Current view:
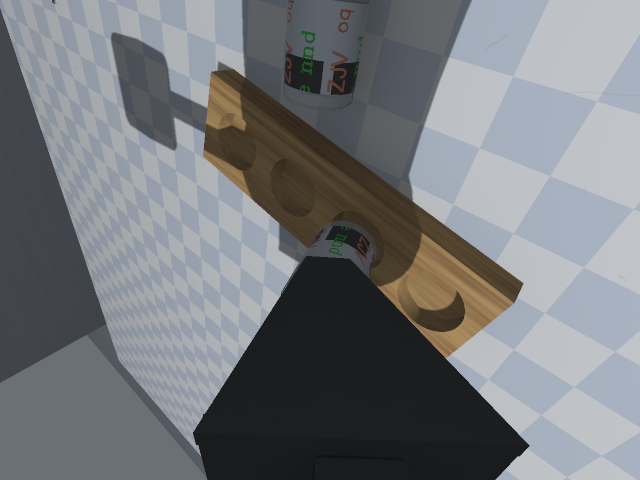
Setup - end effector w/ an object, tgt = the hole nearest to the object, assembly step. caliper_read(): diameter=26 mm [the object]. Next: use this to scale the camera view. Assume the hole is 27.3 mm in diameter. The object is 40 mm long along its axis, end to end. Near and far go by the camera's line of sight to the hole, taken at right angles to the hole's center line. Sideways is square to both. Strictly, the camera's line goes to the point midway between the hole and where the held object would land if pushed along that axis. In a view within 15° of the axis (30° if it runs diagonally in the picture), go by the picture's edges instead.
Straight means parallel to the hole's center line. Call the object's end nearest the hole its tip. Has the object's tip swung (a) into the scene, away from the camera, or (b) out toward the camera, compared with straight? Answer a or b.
a

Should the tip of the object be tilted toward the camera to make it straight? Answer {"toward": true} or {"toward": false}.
{"toward": true}

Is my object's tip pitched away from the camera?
Yes.

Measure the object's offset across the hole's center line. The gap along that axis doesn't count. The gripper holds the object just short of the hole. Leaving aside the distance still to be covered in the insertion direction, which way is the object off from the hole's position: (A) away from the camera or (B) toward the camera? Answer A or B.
A

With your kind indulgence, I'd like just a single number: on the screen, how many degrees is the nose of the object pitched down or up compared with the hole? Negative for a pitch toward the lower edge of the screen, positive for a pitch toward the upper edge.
+17°

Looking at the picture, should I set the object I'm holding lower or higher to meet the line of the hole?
lower

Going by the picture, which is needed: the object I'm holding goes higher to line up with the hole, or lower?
lower
